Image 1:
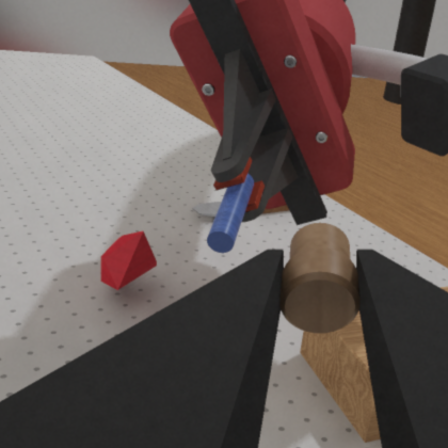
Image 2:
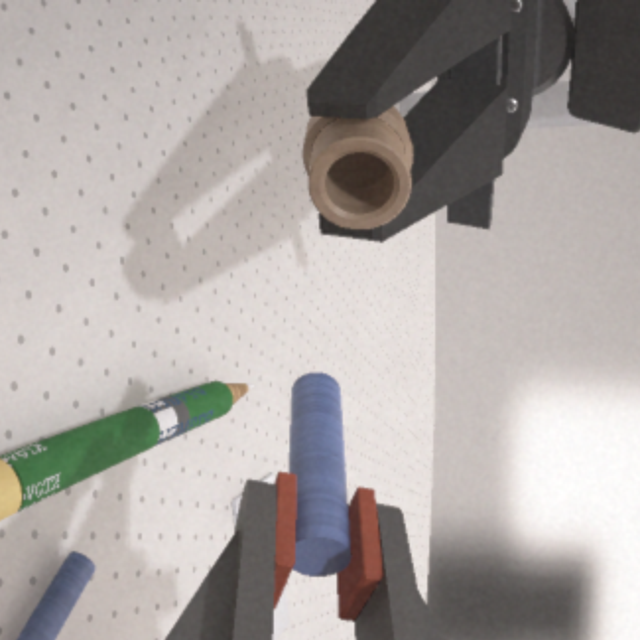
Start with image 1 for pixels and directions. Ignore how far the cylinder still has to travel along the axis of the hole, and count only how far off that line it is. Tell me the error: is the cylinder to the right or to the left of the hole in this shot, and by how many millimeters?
To the left, 27.3 millimeters
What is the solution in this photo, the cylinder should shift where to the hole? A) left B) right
B
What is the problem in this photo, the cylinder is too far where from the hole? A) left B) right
A
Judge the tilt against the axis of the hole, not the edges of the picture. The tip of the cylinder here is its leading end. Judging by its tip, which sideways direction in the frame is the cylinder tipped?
Left
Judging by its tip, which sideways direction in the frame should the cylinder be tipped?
Right
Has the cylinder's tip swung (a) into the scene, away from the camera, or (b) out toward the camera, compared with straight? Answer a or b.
a
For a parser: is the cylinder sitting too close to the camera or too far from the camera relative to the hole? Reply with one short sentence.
It is too far from the camera.
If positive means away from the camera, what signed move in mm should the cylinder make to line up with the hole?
-12.8 mm
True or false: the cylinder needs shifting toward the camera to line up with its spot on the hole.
True
